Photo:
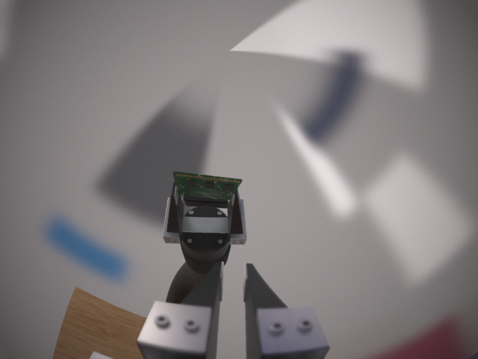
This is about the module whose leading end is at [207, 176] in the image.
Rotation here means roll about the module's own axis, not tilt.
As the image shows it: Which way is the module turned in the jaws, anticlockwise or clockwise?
Clockwise
